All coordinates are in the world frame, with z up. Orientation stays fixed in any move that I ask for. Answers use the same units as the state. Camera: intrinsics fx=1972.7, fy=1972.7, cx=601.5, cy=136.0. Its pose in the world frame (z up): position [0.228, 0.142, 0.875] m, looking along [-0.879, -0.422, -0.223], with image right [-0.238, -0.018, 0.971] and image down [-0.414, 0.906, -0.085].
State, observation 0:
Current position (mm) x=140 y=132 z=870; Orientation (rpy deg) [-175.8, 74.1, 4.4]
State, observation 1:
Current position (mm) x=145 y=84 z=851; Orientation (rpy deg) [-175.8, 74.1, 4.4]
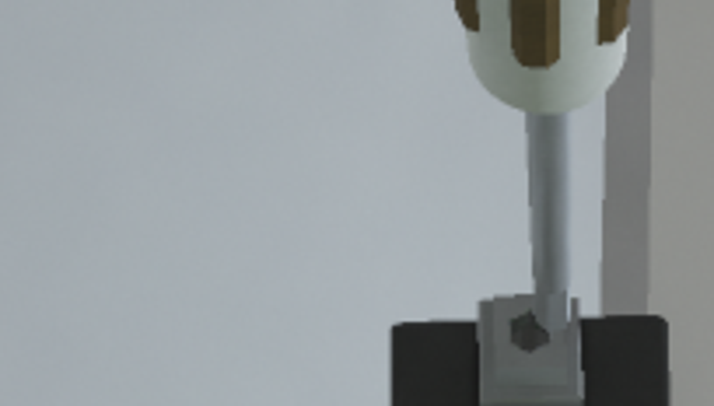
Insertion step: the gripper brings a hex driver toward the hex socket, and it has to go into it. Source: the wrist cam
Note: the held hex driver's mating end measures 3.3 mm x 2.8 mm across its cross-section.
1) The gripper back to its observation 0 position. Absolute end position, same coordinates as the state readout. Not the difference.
x=140 y=132 z=870
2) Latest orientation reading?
[-175.8, 74.1, 4.4]
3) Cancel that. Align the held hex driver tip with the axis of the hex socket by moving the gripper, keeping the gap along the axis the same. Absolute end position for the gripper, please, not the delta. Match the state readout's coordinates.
x=146 y=84 z=849
